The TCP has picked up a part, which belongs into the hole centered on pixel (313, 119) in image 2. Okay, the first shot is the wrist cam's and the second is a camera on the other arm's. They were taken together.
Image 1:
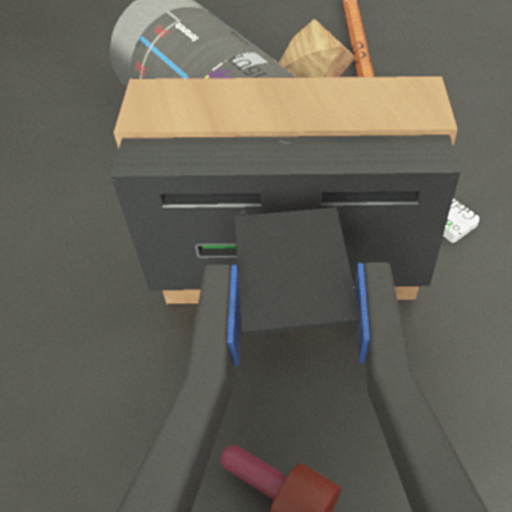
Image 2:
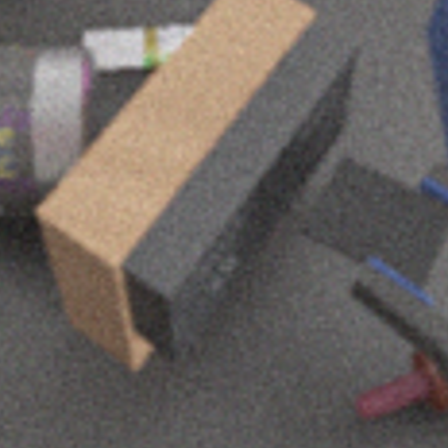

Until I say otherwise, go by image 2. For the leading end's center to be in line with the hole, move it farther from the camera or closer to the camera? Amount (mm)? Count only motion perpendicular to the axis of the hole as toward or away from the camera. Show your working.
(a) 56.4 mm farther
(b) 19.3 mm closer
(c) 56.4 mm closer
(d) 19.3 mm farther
Image 2: leading end at [322, 192], hole at [313, 119]
Image 1: leading end at [286, 214], hole at [370, 198]
Let g be the gap along the axis, d the offset away from image 2's camera, and s the offset downward in image 2
s ≈ 15.5 mm
In image 2 it looks 11.0 mm out along the axis: 0.98 g + 0.22 d - 0.01 s = 11.0
In image 1 it looks 1.0 mm out along the axis: 0.71 g + 0.68 d + 0.19 s = 1.0
Solving: g = 15.7 mm, d = -19.3 mm
Final answer: d
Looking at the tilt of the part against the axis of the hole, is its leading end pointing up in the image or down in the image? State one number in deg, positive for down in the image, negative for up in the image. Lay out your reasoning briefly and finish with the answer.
Leading end at [322, 192]
30 mm back along its center line: [432, 247]
If it were straight, that would be at [427, 257]
The difference has a component of 11.4 px up in the image
At about 4.1 px/mm, that's 11.4 / 4.1 = 2.8 mm
Its back end leans asin(2.8 / 30) = 5° that way, so its leading end points down in the image
Final answer: +5
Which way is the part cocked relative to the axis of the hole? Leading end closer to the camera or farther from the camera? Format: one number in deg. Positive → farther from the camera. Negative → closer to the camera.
-2
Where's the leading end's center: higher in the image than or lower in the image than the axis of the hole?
lower
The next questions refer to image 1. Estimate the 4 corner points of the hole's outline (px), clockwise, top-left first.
[321, 193], [419, 192], [417, 203], [321, 204]
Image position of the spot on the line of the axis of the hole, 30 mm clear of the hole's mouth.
[381, 287]
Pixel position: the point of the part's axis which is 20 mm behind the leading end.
[295, 280]
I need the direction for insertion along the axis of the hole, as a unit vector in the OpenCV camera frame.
[-0.03, -0.77, 0.64]
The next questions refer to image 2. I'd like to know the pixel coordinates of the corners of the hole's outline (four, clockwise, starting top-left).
[339, 82], [338, 89], [287, 157], [288, 150]
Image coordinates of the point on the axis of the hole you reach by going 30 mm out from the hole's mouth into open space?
[410, 176]
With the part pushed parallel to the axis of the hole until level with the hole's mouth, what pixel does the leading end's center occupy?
[270, 161]
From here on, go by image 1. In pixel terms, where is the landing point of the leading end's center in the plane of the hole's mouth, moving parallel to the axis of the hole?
[286, 169]
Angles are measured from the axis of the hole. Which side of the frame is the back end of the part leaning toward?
Right
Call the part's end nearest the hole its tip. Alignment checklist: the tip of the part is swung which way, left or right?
left
